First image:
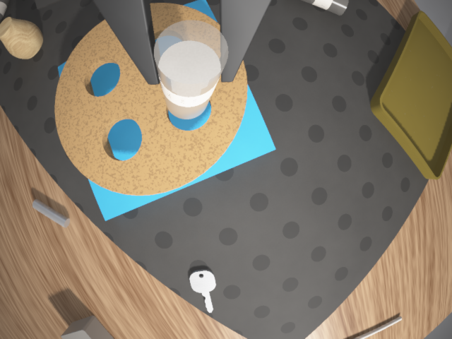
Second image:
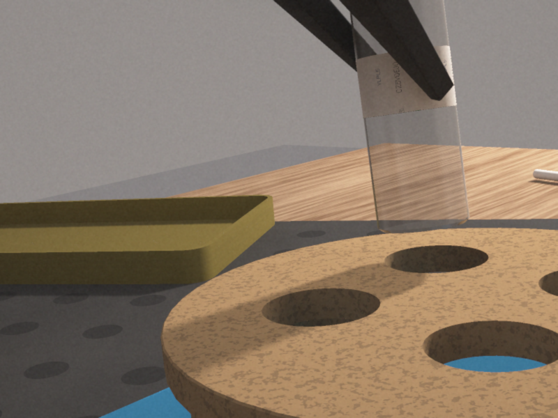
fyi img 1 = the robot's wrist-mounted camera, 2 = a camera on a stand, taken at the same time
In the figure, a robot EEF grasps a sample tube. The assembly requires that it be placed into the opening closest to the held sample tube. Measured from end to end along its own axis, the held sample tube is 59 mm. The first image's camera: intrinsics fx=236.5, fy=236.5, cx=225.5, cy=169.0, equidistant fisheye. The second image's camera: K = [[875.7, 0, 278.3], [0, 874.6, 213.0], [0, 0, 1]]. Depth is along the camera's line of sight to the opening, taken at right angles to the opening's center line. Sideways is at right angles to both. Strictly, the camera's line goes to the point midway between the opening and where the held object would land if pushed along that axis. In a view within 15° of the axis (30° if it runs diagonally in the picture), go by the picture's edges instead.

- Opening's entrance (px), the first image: [188, 108]
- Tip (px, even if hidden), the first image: [186, 98]
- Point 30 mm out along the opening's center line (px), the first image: [182, 93]
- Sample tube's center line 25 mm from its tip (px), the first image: [188, 84]
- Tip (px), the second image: [423, 226]
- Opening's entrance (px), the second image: [435, 258]
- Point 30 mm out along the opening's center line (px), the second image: [430, 145]
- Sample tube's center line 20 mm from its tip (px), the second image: [414, 149]
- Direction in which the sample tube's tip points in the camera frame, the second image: [0.14, 0.99, 0.09]
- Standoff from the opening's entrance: 9.3 mm
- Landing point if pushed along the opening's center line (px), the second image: [425, 260]
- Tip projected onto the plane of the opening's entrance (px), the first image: [188, 103]
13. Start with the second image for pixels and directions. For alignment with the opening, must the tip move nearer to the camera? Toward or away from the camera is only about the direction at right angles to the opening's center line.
No
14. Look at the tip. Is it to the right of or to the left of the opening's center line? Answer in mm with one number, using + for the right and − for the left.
-2.7
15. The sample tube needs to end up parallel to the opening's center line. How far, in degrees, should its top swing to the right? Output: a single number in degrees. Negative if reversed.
4
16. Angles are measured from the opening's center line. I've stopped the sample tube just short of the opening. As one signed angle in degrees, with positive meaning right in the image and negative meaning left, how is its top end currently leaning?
-4°
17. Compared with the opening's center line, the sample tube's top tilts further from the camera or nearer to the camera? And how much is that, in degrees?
6° further
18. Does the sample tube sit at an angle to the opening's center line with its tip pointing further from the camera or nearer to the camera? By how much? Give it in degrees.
6° nearer
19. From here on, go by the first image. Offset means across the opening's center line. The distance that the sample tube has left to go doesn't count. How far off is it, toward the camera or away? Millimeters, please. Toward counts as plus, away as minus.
-2.9 mm
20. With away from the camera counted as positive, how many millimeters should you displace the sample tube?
-2.9 mm
